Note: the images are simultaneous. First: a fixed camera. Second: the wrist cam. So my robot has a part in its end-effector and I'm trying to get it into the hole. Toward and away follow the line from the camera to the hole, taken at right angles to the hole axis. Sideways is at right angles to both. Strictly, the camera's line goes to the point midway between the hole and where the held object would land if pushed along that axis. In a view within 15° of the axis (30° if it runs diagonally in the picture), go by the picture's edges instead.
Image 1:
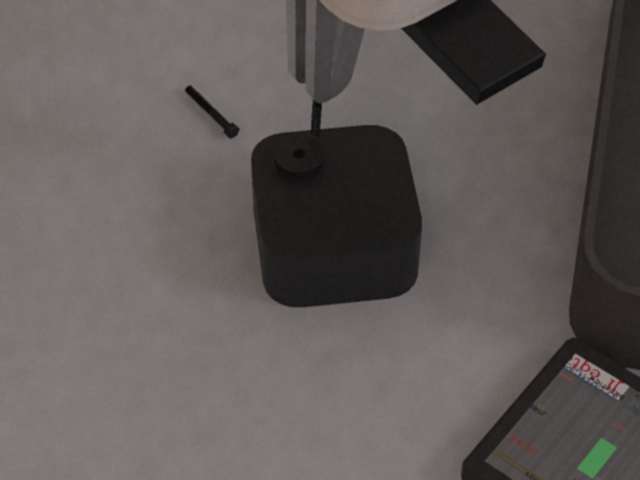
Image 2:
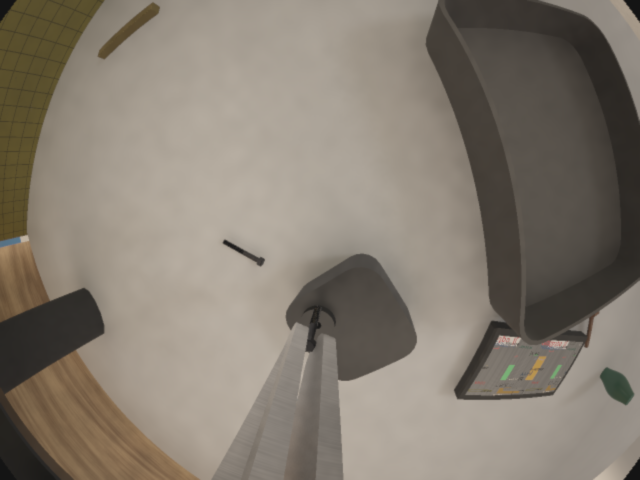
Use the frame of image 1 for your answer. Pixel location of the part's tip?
[315, 133]
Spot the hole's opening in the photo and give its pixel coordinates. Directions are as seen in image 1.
[299, 153]
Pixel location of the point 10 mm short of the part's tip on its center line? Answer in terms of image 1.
[316, 112]
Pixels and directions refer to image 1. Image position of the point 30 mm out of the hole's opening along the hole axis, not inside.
[298, 83]
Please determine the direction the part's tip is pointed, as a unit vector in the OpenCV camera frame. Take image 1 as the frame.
[-0.04, 0.59, 0.81]
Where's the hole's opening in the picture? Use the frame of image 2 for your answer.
[316, 325]
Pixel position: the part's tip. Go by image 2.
[318, 308]
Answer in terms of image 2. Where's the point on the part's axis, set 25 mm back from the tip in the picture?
[307, 344]
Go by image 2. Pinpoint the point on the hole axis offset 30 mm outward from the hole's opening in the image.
[297, 370]
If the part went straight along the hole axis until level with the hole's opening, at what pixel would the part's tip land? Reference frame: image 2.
[318, 307]
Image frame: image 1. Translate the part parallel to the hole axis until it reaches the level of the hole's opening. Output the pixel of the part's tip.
[315, 136]
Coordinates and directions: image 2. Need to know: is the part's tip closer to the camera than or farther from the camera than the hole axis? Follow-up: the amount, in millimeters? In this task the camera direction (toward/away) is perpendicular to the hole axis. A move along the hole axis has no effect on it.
Closer, 8.5 mm
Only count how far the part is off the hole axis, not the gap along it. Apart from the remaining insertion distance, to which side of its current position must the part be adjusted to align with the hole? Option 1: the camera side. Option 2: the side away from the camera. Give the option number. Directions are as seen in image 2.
2
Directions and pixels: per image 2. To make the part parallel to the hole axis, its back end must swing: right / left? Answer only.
Left
